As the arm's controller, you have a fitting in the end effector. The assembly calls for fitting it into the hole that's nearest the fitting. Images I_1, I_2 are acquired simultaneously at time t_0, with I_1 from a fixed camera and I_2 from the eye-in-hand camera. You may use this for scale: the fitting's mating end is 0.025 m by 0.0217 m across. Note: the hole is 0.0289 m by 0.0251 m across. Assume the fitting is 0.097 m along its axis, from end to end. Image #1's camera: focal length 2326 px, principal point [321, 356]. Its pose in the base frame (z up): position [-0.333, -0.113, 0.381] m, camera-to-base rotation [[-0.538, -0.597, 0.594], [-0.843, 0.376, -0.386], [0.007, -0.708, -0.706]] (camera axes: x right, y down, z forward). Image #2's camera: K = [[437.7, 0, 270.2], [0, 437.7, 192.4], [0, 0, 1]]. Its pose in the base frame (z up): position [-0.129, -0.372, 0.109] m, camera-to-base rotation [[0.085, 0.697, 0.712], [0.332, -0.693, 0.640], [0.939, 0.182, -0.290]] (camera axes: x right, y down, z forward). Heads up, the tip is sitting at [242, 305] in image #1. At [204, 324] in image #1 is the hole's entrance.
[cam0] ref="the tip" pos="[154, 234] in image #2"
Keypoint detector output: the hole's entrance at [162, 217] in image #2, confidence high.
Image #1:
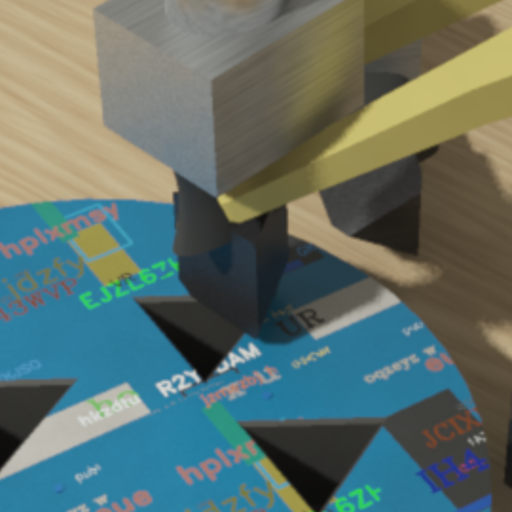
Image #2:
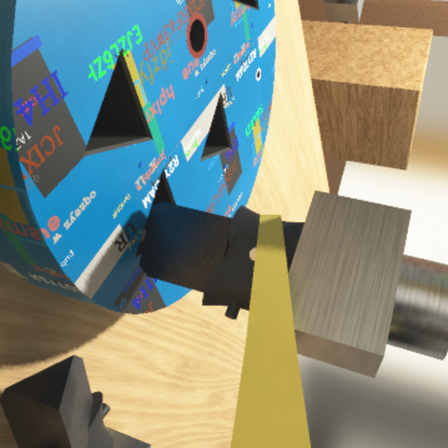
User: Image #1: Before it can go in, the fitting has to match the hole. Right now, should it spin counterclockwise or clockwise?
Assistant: clockwise
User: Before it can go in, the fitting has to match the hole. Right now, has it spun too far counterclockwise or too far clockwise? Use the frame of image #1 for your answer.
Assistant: counterclockwise
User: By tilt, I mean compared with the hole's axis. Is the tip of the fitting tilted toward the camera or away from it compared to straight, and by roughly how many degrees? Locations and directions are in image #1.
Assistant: Toward the camera, 2°
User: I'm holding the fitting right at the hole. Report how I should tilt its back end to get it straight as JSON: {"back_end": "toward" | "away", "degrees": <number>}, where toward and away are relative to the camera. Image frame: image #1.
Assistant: {"back_end": "toward", "degrees": 2}
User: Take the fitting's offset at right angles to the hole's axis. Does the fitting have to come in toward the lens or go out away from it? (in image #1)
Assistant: in
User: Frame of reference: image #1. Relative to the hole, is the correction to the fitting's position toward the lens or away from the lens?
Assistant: Toward the lens
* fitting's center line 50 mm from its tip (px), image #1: [234, 124]
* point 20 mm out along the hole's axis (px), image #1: [202, 256]
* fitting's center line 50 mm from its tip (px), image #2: [292, 270]
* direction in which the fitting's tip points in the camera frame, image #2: [-0.94, -0.20, 0.27]
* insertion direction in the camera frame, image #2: [-0.94, -0.18, 0.29]
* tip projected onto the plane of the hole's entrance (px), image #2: [148, 233]
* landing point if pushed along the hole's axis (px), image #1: [242, 313]
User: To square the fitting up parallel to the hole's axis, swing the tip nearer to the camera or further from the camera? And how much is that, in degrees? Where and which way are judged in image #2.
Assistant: further, 1°
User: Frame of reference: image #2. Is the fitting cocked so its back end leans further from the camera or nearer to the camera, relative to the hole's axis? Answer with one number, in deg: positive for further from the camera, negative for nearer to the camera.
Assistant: 1
